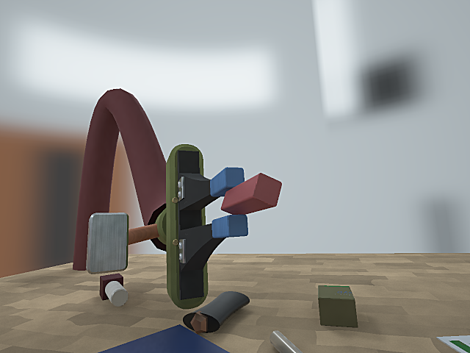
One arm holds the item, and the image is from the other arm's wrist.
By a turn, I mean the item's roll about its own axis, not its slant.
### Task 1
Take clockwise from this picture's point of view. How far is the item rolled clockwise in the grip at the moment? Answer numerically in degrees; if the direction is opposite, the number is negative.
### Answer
22
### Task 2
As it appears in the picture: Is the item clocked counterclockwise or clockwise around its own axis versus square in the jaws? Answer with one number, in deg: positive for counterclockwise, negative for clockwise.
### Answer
-22
